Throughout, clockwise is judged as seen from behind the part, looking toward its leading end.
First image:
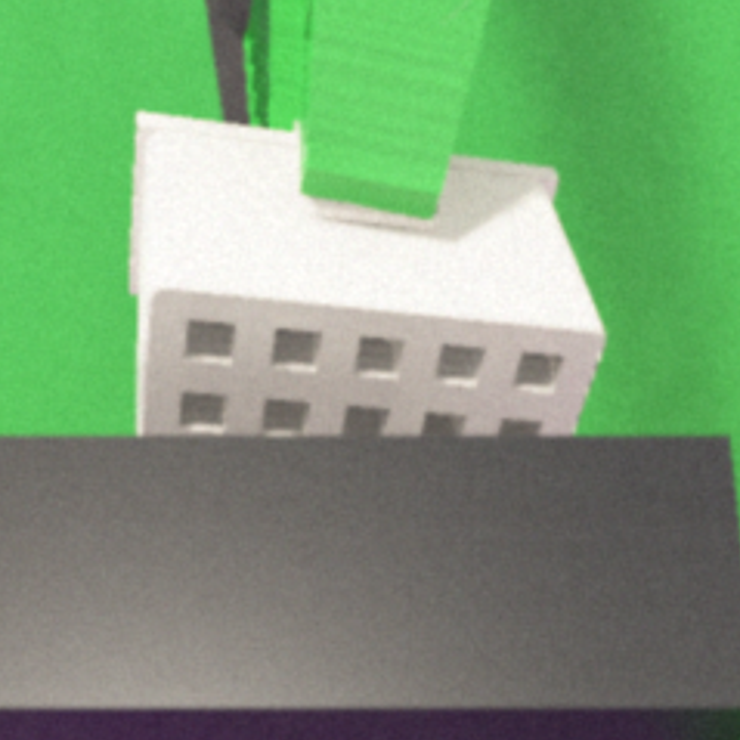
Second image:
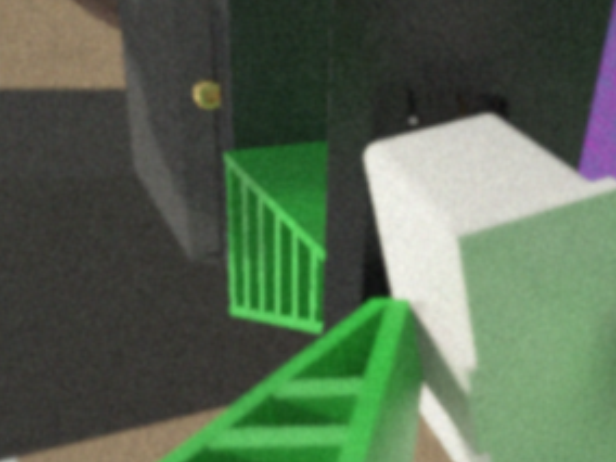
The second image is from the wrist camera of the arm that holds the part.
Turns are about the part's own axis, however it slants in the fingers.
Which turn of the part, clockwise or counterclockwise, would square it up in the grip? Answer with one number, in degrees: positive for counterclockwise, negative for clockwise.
-1.8
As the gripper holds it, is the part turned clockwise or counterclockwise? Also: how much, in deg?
Counterclockwise, 1.8°
